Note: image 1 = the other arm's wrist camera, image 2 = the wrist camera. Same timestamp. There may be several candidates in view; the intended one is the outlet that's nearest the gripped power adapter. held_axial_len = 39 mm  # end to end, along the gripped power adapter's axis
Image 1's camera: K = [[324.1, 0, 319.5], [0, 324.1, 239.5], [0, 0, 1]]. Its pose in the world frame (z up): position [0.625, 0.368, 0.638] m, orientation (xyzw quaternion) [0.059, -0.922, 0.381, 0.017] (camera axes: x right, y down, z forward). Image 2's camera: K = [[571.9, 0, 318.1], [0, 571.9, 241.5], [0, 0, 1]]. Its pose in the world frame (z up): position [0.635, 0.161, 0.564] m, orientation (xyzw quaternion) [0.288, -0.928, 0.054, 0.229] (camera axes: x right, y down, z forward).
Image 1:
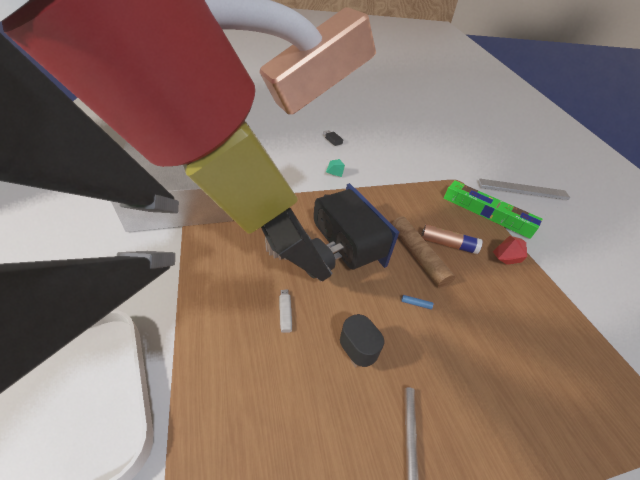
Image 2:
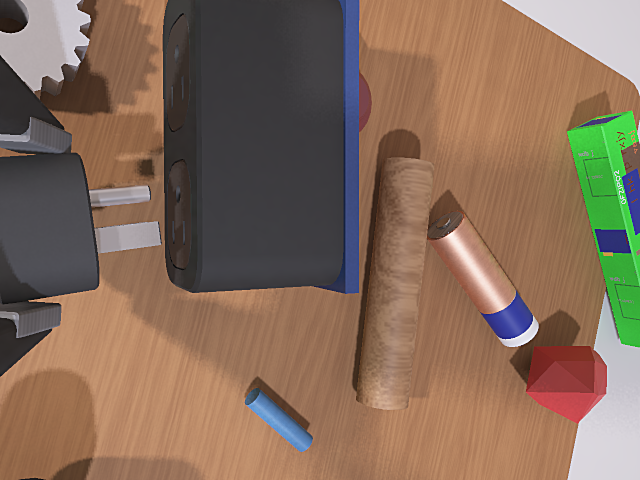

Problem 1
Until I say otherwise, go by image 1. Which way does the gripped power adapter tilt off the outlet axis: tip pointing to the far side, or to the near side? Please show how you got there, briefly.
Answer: If it were straight, the gripped power adapter would be seen about 64° from end-on
It's seen about 59° from end-on
Its back end leans 64 - 59 = 5° to the near side, so its tip points to the far side
Answer: far side
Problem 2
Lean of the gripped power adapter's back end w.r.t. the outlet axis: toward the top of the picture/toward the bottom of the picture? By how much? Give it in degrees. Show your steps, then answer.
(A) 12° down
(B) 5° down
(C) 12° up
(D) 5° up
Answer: Tip at [337, 246]
20 mm back along its center line: [321, 254]
If it were straight, that would be at [320, 253]
The difference has a component of 1.7 px toward the bottom of the picture
At about 1.03 px/mm, that's 1.7 / 1.03 = 1.7 mm
Its back end leans asin(1.7 / 20) = 5° that way, so its tip points toward the top of the picture
Answer: B
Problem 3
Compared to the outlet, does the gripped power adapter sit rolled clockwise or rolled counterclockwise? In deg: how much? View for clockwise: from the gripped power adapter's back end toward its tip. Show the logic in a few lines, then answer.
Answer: Across its tip, its midline runs from [332, 241] to [343, 251]
Matched to the outlet, that would run from [332, 241] to [343, 252]
So it's rolled about 1° counterclockwise
Answer: 1° counterclockwise
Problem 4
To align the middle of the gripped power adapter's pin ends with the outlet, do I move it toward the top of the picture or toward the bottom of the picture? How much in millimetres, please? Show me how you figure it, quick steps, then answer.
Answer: Tip at [337, 246], outlet at [344, 247]
Gap along the axis ≈ 8.2 mm
Pushed straight in, it lands at [344, 244]
Its miss has a component of 2.7 px toward the top of the picture
Scale that way ≈ 0.98 px/mm
Offset = 2.7 / 0.98 = 2.8 mm
Answer: 2.8 mm down
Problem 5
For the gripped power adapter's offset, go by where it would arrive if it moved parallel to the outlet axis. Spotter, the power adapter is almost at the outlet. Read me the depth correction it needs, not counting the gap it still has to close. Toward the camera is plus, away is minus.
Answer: -3.5 mm
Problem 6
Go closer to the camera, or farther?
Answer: Farther.
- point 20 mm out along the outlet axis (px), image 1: [327, 253]
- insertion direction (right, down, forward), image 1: [0.87, -0.30, 0.39]
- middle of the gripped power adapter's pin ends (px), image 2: [152, 214]
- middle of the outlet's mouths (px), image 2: [178, 214]
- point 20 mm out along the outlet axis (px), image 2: [104, 214]
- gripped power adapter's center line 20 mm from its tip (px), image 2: [74, 222]
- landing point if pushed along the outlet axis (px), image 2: [182, 214]
